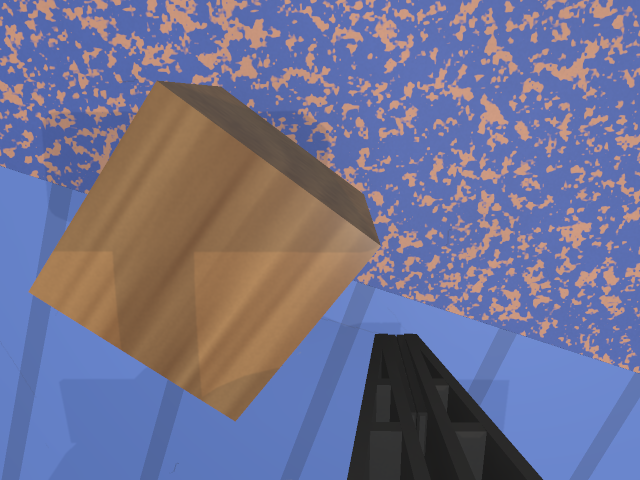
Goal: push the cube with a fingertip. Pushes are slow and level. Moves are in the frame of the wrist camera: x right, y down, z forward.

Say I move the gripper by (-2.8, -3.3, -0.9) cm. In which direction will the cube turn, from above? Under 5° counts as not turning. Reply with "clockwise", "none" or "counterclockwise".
counterclockwise

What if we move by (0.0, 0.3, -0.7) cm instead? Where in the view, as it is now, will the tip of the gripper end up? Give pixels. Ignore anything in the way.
(399, 369)
